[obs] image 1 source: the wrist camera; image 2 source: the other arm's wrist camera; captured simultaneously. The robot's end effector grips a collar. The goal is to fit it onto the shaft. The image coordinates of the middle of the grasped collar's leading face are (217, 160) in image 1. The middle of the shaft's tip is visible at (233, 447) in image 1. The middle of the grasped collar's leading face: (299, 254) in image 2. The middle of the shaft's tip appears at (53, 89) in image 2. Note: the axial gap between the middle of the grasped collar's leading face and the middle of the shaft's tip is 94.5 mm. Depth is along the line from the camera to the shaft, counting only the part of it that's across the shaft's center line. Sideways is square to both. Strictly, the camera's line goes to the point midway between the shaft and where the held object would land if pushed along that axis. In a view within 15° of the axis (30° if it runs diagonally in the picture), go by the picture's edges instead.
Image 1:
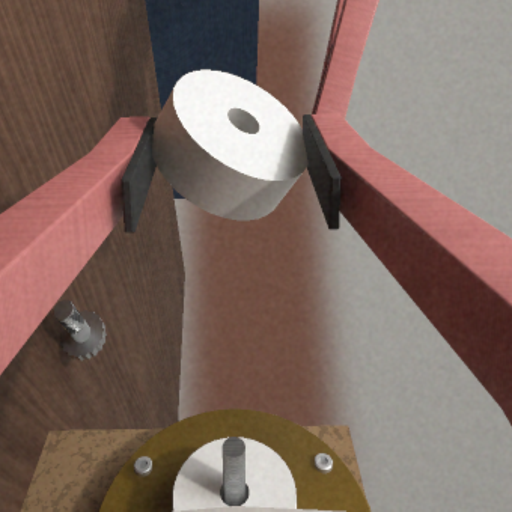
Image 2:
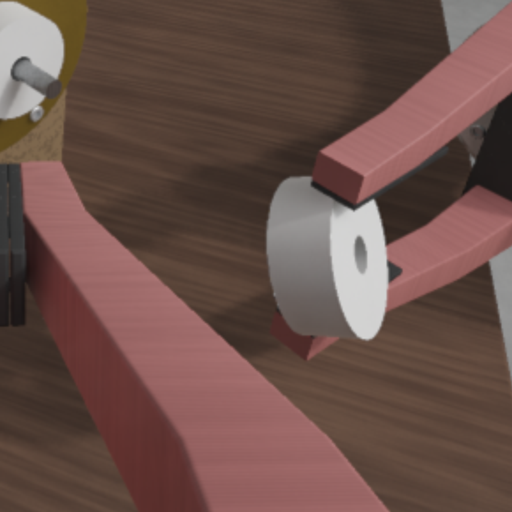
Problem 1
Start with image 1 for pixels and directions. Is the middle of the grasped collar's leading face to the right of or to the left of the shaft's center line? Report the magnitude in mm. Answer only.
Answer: left, 3 mm
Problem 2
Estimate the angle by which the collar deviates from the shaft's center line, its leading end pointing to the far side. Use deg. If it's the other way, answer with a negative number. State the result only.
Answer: 19.3
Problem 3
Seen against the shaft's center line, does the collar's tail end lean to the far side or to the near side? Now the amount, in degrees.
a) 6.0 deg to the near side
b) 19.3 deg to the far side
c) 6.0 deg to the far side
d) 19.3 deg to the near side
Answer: d
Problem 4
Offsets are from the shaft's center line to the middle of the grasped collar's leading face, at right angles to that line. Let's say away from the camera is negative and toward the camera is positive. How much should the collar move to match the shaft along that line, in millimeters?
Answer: -1 mm
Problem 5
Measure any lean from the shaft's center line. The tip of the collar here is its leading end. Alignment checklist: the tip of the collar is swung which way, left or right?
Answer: left
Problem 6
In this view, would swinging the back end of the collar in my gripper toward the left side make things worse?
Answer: No
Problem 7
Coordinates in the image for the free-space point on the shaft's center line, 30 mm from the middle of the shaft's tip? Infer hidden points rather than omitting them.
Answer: (232, 364)
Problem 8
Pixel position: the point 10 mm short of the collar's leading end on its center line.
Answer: (234, 134)
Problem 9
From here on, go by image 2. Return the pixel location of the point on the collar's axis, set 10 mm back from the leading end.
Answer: (339, 254)
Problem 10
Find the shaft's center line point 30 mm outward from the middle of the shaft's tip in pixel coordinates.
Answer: (117, 130)
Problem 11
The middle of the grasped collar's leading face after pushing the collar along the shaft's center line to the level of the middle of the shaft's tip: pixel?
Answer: (55, 96)
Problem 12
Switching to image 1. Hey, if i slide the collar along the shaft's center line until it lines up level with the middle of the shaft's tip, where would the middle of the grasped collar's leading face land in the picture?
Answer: (223, 449)
